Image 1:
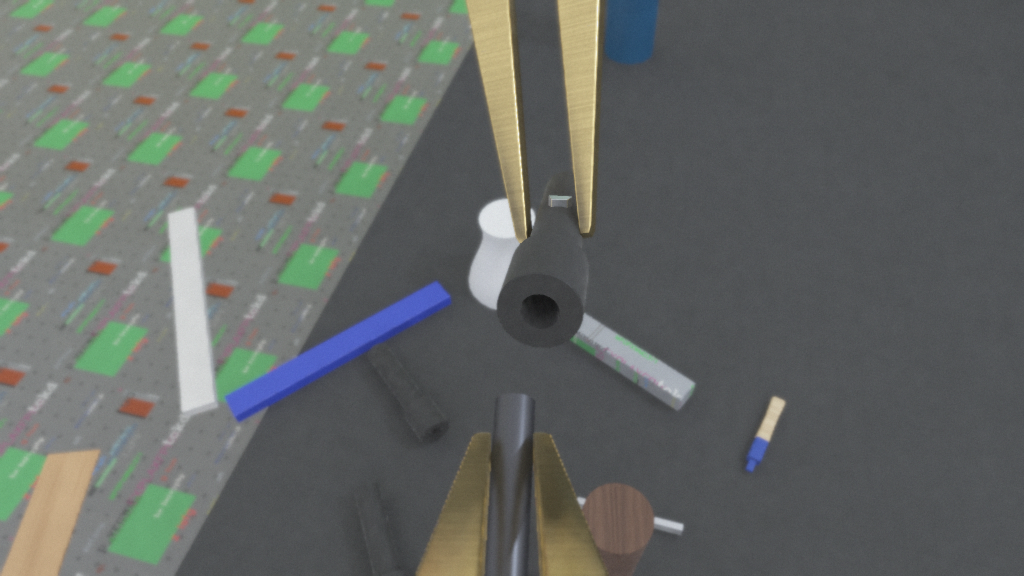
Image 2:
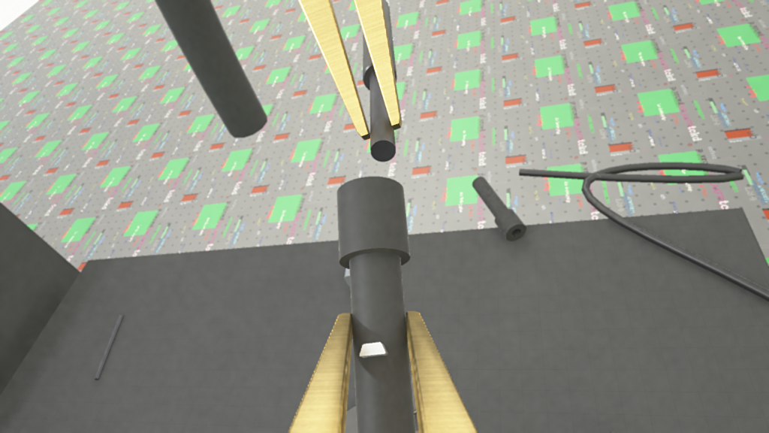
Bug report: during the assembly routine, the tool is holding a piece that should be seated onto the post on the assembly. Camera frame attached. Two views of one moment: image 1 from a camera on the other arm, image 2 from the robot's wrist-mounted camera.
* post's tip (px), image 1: (515, 401)
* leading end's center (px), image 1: (539, 311)
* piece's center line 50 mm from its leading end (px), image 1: (560, 223)
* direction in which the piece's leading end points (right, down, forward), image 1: [-0.15, 0.48, -0.87]
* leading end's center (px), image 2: (370, 191)
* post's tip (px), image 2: (383, 151)
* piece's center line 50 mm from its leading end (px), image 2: (382, 368)
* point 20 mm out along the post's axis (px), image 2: (384, 187)
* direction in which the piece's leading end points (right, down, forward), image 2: [-0.07, -0.92, 0.40]
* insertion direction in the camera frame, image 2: [-0.03, -0.63, 0.77]
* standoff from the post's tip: 21.5 mm
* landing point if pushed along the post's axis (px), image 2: (369, 152)
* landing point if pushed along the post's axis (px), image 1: (535, 400)
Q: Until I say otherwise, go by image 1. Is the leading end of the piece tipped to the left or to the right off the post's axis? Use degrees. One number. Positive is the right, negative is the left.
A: -6
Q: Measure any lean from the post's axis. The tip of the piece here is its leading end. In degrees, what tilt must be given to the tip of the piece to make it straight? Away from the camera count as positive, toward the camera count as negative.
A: +27°
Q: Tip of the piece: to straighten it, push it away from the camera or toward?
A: Away
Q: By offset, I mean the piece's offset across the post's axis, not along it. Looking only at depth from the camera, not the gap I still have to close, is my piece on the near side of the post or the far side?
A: It's on the near side.
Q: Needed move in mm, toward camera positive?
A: -1.2 mm
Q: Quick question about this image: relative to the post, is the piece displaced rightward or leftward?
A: It's displaced rightward.
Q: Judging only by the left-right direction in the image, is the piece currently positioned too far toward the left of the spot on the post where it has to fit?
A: No
